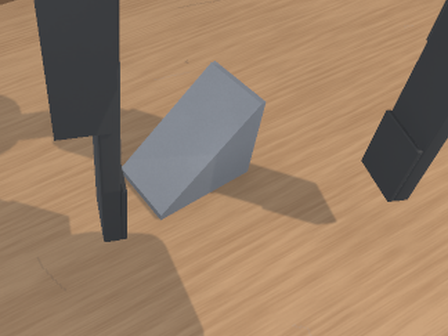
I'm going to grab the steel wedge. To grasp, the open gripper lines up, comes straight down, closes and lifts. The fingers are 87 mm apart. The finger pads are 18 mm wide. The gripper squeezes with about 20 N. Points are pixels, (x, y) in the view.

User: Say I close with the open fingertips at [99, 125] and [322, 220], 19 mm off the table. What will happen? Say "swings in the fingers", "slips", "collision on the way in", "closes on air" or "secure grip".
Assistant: slips
